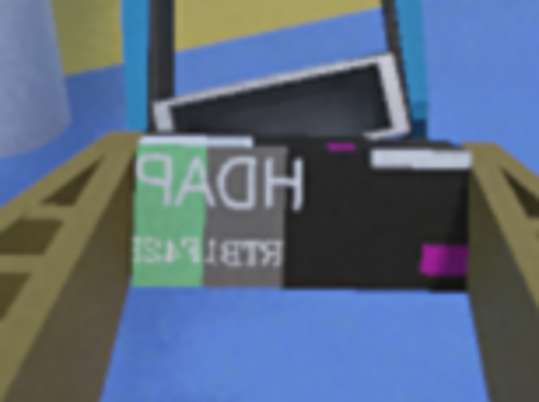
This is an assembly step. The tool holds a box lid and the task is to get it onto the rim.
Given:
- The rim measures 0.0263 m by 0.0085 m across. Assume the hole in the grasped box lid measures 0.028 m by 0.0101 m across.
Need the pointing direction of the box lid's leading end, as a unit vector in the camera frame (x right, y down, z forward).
[-0.04, 0.06, 1.00]
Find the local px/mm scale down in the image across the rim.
9.4
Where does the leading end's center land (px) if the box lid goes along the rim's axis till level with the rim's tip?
[297, 197]
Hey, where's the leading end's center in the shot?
[297, 197]
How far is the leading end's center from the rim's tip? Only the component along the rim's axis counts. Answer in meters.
Hard to tell when looking along the axis: about 0.000 to 0.013 m. A side view would settle it.
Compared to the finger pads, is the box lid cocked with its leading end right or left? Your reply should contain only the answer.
Left
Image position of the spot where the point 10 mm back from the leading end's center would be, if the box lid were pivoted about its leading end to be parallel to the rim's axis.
[297, 195]
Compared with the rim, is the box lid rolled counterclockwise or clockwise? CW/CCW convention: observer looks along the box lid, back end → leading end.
Clockwise
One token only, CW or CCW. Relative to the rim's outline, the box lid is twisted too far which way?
CW
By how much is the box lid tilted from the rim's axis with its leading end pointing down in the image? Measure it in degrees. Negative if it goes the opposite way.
-8
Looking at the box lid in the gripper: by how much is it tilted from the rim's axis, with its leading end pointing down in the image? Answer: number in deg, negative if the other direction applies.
-8
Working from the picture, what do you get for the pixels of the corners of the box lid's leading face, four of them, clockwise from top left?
[151, 130], [445, 139], [442, 263], [146, 256]
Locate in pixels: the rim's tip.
[280, 117]
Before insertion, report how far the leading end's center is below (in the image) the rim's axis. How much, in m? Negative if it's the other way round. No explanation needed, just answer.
0.008
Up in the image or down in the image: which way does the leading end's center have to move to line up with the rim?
Up
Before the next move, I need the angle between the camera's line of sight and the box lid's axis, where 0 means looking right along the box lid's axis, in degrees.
8°
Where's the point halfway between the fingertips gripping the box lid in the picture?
[301, 182]
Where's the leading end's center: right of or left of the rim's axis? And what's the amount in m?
Right, 0.002 m
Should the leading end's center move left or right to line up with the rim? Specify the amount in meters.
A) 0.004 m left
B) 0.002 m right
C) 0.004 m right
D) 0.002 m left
D
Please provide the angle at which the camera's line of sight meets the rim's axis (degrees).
5°
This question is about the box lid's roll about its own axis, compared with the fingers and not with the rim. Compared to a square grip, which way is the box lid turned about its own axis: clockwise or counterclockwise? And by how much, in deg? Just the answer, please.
0°
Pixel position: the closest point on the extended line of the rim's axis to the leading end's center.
[280, 116]
